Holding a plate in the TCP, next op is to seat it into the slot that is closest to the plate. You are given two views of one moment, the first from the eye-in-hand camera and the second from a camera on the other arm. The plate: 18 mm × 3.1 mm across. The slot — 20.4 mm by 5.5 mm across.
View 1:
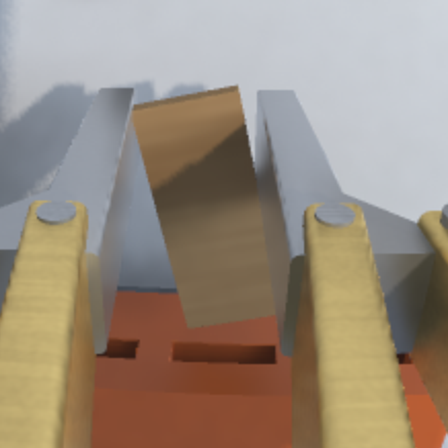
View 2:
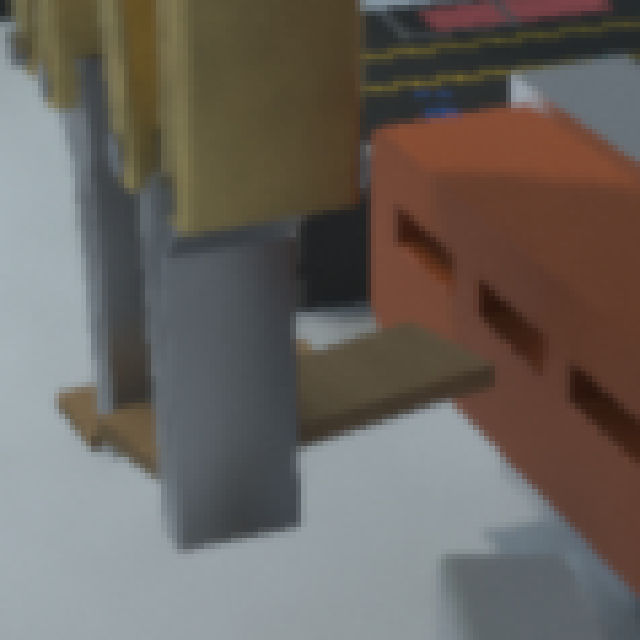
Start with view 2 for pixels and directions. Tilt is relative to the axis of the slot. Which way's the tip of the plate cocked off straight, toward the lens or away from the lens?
Away
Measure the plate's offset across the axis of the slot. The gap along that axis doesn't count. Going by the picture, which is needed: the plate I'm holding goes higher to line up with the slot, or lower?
higher
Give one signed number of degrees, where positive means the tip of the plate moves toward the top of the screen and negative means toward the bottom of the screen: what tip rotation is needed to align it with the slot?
-6
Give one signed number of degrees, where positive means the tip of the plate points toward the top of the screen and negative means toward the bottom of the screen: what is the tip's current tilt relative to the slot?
6
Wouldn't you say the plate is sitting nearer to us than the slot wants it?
No
